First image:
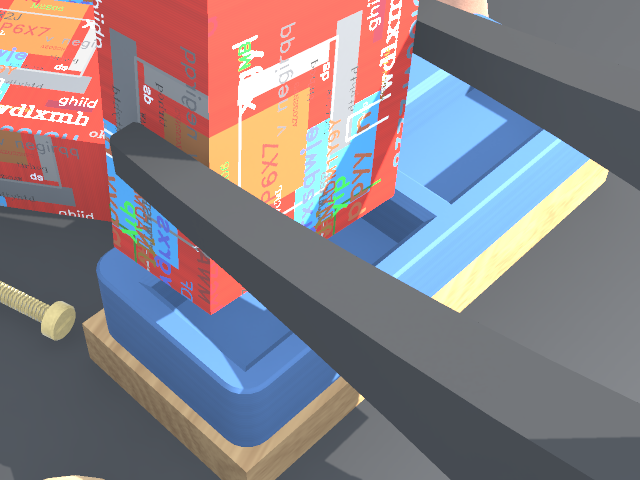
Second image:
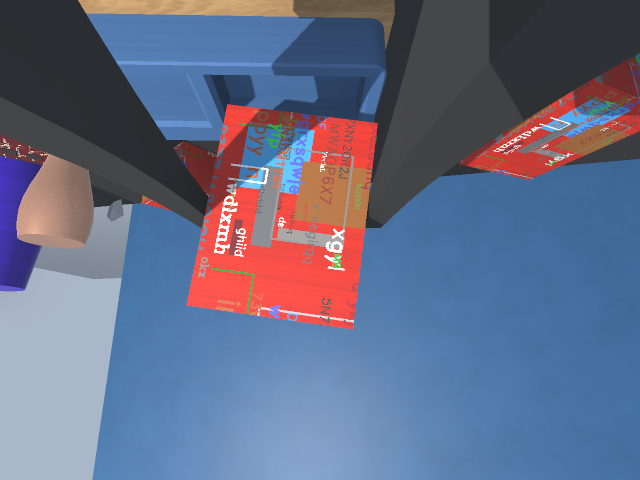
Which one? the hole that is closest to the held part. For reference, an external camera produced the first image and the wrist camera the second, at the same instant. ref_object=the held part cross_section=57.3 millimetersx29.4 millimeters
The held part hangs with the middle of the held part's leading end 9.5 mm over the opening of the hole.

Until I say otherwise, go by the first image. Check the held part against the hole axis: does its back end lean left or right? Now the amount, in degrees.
right, 2°
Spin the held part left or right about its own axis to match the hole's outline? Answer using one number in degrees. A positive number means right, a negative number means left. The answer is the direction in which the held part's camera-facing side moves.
-1
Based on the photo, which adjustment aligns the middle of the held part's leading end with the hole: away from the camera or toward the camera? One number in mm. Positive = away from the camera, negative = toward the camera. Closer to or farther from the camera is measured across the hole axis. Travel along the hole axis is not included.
0.5
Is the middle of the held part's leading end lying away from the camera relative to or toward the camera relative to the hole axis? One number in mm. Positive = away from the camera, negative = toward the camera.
-0.5
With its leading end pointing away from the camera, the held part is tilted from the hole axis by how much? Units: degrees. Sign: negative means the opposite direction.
-9
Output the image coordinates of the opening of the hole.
(292,247)
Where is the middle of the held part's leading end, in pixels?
(260,220)
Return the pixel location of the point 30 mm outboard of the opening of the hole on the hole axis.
(293,150)
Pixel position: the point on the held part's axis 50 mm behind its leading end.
(266,10)
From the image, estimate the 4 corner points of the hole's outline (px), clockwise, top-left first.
(150,281), (331,153), (425,216), (245,360)
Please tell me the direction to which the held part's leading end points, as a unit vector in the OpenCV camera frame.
[-0.06, 0.78, 0.62]
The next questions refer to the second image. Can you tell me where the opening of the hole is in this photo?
(290,104)
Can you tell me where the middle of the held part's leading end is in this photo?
(304,131)
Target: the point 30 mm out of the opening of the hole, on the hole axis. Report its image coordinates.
(289,171)
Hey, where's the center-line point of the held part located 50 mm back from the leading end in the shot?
(285,249)
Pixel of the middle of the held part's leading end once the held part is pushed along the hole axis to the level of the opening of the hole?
(304,112)
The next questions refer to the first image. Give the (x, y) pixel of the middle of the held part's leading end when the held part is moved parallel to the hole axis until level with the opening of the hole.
(260,249)
